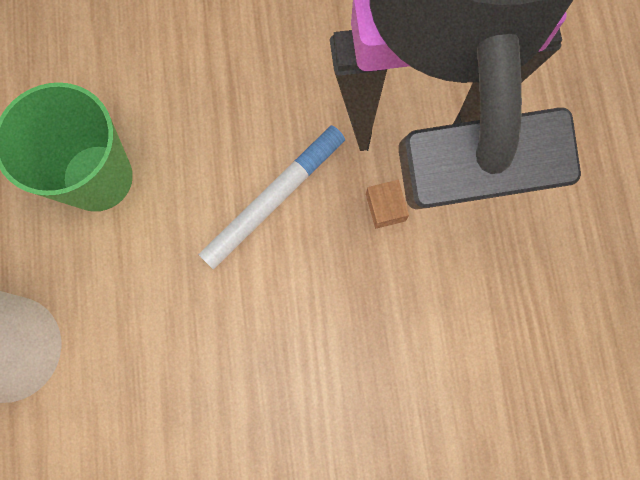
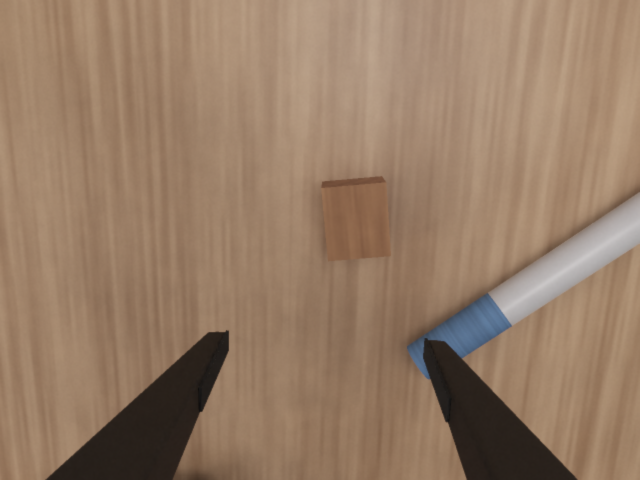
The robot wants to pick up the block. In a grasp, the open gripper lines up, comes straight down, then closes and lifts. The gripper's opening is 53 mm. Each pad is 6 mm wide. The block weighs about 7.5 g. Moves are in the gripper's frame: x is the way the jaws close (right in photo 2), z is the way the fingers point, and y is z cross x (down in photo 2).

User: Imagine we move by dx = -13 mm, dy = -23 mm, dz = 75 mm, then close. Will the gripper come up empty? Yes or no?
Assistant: Yes

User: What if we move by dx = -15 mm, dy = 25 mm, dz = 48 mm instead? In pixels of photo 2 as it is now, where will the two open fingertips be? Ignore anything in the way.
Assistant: (214, 347) and (356, 352)

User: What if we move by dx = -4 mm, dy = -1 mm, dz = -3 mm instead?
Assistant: (213, 338) and (411, 346)
